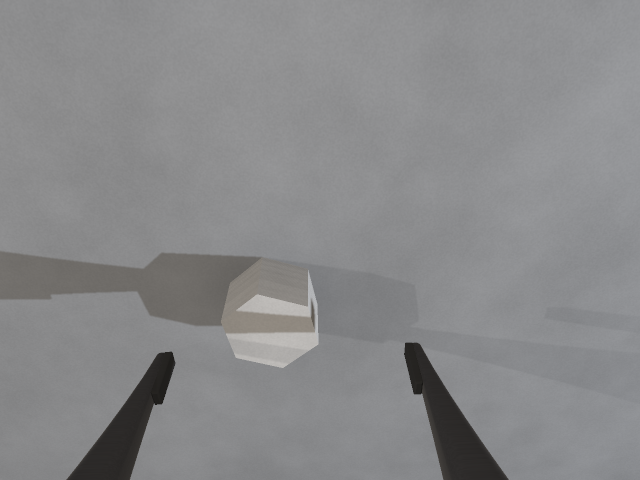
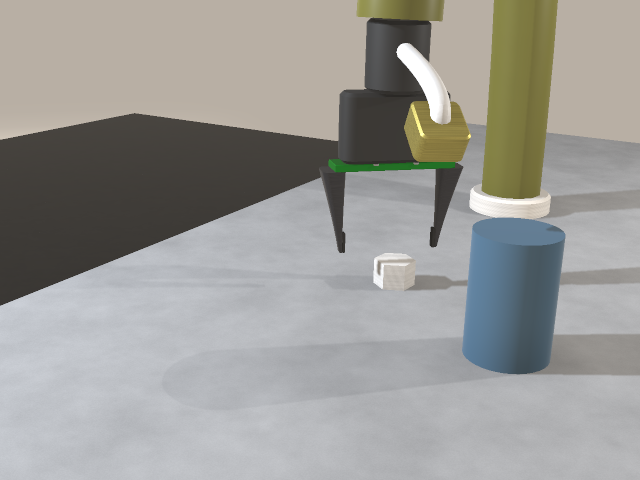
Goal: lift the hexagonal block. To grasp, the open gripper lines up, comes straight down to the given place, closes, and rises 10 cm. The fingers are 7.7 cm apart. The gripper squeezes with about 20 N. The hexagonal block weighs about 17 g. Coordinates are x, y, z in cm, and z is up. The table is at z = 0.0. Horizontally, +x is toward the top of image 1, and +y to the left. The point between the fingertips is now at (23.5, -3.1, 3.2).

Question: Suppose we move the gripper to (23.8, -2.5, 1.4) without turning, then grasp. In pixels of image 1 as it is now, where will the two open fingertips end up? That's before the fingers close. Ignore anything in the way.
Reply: (169, 316) and (380, 308)

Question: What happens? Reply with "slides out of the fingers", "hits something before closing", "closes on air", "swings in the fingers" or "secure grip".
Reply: secure grip
